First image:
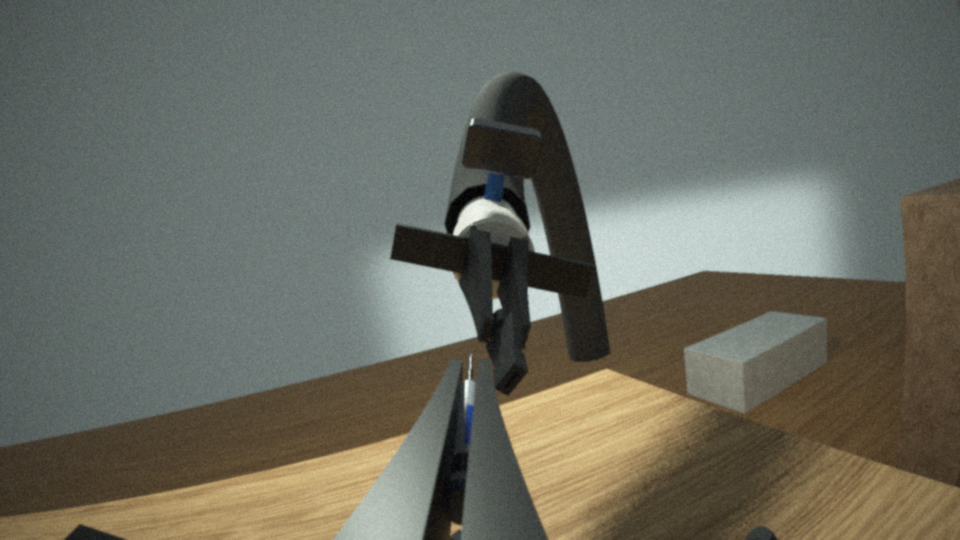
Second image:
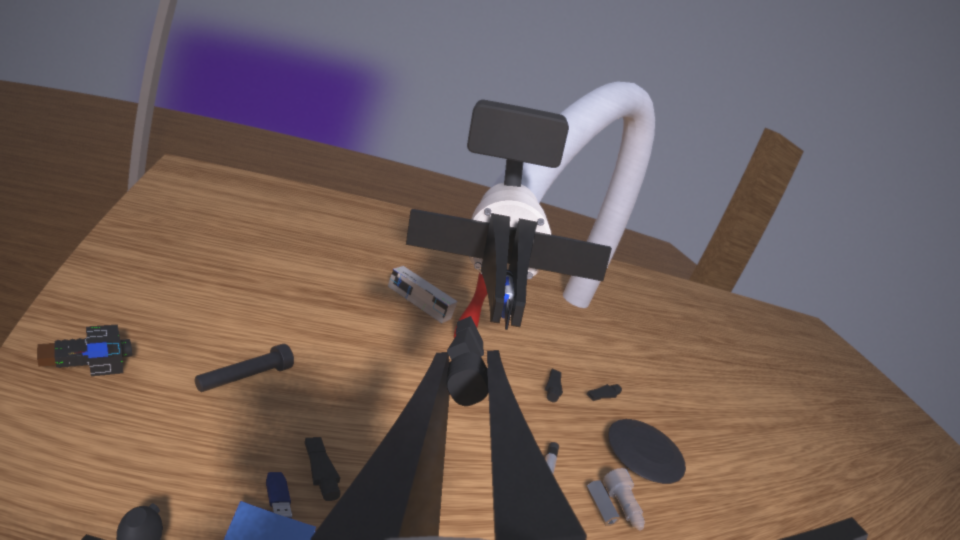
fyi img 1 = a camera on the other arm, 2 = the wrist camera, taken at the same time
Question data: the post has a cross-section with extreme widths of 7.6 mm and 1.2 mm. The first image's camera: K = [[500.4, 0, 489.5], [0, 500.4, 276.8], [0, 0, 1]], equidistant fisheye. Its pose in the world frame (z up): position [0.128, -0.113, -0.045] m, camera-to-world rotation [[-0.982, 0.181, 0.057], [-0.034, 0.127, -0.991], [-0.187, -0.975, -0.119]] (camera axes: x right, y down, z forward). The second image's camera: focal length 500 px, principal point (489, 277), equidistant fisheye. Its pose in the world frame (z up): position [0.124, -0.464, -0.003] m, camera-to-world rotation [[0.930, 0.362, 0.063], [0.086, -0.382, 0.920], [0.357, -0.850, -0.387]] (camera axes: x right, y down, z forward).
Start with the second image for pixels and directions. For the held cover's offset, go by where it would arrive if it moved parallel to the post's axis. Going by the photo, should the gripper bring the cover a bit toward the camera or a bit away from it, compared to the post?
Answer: A bit toward the camera, 5.4 mm.
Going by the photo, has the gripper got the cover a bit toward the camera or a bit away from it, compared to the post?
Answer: A bit away from the camera, 5.4 mm.
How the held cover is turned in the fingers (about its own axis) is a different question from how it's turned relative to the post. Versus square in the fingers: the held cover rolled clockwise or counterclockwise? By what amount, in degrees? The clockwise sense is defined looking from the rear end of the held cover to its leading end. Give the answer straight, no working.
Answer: Counterclockwise, 22°
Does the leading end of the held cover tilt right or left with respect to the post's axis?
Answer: Left
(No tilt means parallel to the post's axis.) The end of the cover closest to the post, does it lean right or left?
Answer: It leans left.
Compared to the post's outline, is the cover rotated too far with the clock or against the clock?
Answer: against
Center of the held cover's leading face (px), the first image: (511, 380)
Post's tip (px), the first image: (471, 363)
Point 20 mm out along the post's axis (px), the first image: (473, 340)
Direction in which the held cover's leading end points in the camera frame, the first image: [0.04, 0.32, -0.95]
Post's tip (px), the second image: (507, 321)
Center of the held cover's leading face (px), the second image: (470, 332)
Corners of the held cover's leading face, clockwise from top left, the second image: (456, 321), (470, 315), (483, 342), (469, 348)
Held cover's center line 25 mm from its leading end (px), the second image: (469, 354)
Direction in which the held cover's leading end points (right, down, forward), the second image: [-0.02, -0.21, 0.98]
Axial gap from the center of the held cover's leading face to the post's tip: 0.0006 m
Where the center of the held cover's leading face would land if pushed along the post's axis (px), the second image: (470, 331)
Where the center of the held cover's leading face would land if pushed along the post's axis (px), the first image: (511, 381)
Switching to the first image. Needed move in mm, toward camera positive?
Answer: 7.2 mm
